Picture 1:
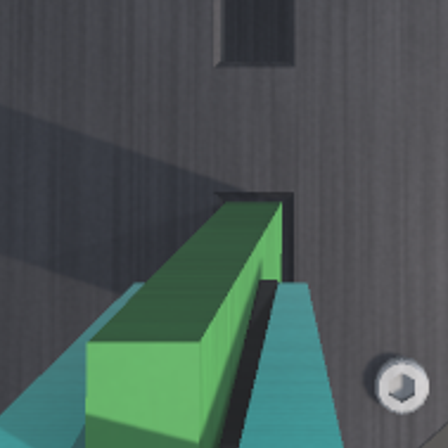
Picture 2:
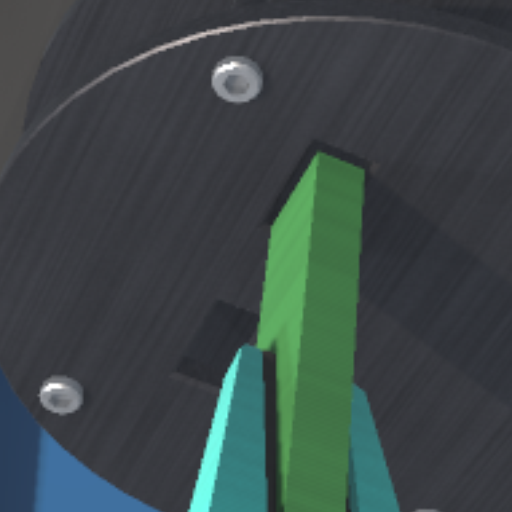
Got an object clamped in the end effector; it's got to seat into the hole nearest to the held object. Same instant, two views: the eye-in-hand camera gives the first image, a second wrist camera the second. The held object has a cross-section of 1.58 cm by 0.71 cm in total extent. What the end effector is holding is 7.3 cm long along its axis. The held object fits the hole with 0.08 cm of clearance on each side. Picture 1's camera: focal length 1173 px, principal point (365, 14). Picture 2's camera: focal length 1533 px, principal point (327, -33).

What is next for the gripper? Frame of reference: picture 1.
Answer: It's lined up and straight, so slide it straight in.
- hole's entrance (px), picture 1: (253, 268)
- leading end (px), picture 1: (253, 266)
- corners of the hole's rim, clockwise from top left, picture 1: (218, 198), (288, 198), (287, 338), (218, 338)
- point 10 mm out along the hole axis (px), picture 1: (245, 283)
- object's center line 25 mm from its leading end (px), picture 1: (230, 308)
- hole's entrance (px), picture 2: (318, 197)
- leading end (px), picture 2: (317, 199)
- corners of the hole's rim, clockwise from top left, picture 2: (316, 143), (373, 165), (319, 248), (264, 227)
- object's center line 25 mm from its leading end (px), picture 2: (305, 329)
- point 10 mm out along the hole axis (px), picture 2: (313, 246)
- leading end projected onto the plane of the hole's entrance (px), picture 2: (317, 198)
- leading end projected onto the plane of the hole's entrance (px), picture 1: (253, 266)
